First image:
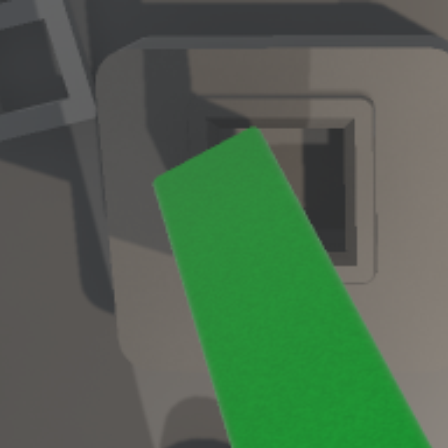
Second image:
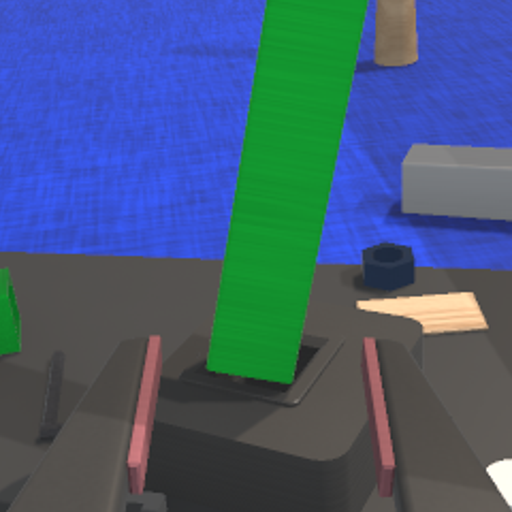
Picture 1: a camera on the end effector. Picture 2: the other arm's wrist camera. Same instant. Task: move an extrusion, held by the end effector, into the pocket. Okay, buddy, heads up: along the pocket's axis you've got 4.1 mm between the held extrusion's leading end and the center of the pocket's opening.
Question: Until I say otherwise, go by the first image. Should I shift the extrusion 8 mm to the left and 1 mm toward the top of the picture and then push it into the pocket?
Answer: No. That move goes the wrong way. Swing the extrusion's back end 15° to the left and 8° toward the top of the picture, pivoting on its tip. Roll it 24° clockwise, as seen from its back end. Move the extrusion 8 mm to the right and 1 mm toward the top of the picture. Then push it straight in.
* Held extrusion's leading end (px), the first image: (231, 204)
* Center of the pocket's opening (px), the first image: (282, 193)
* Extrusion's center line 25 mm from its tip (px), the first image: (254, 259)
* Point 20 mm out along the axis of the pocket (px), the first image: (270, 218)
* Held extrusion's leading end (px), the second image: (250, 360)
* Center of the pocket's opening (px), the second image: (263, 355)
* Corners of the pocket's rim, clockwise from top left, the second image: (244, 327), (319, 341), (284, 386), (205, 370)
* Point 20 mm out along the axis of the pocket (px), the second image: (257, 284)
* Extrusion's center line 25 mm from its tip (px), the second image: (268, 260)
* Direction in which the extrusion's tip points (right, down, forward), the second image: [-0.16, 0.92, 0.35]
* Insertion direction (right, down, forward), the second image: [0.09, 0.86, 0.51]
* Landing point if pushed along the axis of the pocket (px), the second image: (251, 374)
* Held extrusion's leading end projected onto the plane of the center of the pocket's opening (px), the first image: (234, 199)
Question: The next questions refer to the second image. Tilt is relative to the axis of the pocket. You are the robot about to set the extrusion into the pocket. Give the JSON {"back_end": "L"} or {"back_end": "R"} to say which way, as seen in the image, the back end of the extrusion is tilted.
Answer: {"back_end": "R"}
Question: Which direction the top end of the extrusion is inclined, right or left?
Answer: It is inclined to the right.
